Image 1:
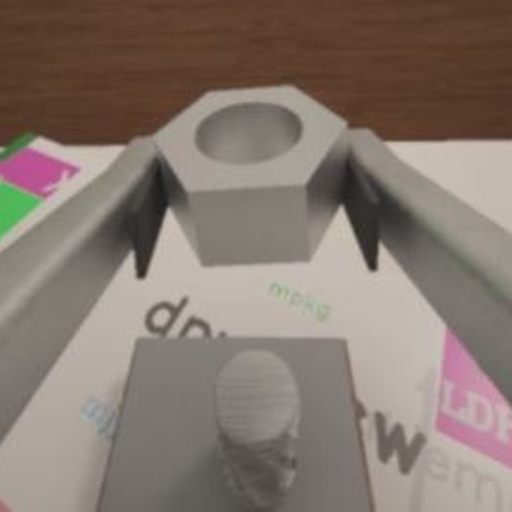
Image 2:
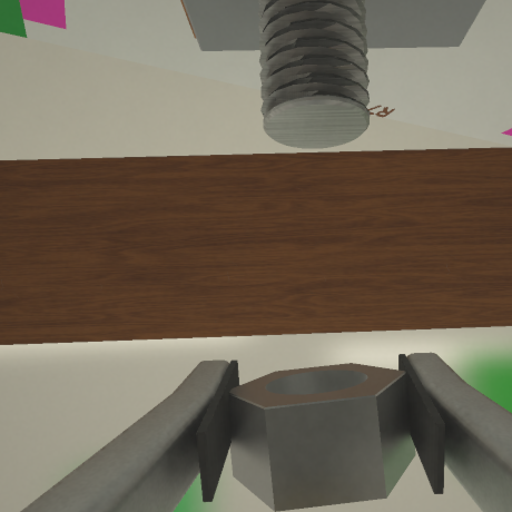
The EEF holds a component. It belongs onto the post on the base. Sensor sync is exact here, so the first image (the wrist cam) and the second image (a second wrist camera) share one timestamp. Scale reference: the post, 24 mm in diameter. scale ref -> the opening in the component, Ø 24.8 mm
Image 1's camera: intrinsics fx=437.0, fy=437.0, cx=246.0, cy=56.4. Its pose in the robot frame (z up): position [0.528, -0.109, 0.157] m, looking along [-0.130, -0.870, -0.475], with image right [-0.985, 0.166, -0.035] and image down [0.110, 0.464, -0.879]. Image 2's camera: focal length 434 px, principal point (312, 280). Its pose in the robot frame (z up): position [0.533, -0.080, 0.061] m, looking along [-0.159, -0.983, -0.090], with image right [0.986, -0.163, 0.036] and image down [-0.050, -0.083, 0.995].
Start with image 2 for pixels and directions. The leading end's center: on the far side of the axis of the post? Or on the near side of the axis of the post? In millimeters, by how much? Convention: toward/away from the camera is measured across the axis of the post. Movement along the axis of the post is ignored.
15.9 mm to the far side
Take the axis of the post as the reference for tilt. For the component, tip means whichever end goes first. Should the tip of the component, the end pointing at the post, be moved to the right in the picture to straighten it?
Yes
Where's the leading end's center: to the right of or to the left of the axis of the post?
left
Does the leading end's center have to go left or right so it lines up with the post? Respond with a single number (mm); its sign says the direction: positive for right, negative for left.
2.2
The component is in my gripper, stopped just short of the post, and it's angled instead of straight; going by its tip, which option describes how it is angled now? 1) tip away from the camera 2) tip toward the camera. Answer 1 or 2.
2
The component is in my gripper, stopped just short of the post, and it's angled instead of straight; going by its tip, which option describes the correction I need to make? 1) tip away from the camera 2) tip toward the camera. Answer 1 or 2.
1
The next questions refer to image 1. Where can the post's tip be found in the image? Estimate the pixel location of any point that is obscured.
(255, 391)
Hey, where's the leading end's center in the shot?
(256, 199)
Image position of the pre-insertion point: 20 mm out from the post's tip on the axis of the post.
(253, 350)
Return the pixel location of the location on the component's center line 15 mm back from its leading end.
(250, 149)
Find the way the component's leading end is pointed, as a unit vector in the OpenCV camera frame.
[0.10, 0.91, 0.41]
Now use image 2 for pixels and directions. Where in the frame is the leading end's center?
(316, 381)
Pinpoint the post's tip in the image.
(316, 129)
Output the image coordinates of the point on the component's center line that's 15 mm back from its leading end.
(322, 443)
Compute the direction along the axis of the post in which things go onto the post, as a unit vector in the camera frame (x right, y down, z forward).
[-0.04, -1.00, 0.09]
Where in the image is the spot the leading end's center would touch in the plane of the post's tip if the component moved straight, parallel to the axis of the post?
(308, 156)
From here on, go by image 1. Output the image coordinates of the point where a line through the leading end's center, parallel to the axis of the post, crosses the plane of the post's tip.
(261, 331)
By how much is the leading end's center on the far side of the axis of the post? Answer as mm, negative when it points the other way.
15.9
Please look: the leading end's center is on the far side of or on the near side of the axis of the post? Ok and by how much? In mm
15.9 mm to the far side
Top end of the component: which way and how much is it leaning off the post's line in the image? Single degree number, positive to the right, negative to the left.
-4°
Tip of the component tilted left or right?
Right
